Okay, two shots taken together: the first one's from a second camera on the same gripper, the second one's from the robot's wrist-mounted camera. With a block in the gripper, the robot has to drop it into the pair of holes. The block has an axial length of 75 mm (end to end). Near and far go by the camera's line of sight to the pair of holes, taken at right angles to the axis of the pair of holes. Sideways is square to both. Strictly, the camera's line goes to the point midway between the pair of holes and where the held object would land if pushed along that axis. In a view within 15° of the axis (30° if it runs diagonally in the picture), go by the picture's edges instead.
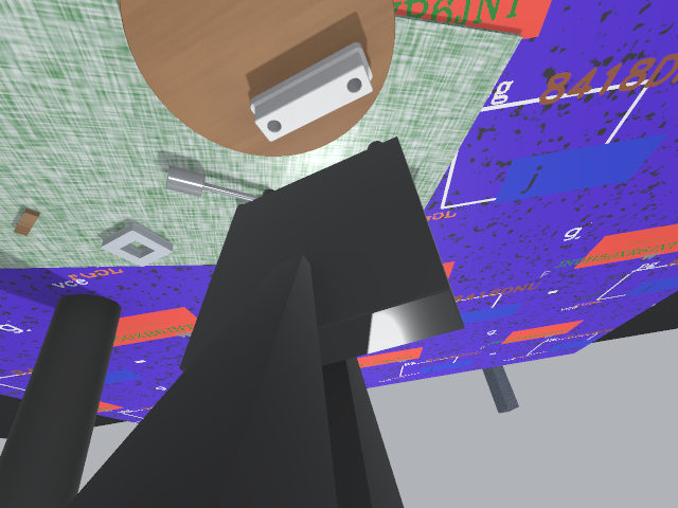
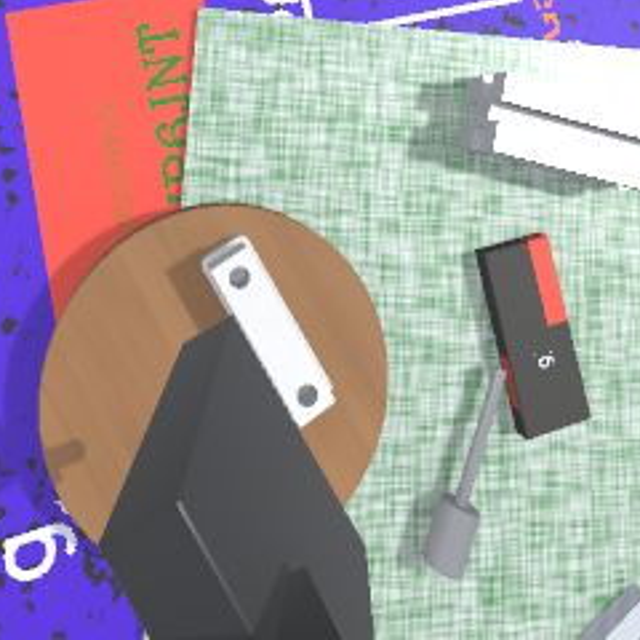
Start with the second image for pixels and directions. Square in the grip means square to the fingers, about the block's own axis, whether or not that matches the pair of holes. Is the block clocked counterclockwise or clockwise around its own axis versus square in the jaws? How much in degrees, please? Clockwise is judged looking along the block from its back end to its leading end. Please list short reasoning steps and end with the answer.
Across its leading end, its midline runs from [265, 423] to [288, 410]
Square in the fingers, that would run from [265, 423] to [288, 410]
So it's rolled about 0°
Answer: 0 degrees

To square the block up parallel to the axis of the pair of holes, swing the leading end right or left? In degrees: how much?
15 degrees left
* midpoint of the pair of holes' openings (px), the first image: [312, 106]
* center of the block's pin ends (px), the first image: [321, 173]
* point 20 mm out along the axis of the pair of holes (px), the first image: [317, 132]
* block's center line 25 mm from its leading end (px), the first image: [319, 212]
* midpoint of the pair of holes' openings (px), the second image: [273, 336]
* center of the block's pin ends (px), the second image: [276, 416]
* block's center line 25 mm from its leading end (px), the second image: [270, 483]
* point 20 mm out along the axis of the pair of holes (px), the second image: [284, 355]
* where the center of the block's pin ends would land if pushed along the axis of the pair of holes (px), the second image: [247, 347]
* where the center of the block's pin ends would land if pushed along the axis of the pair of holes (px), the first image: [307, 89]
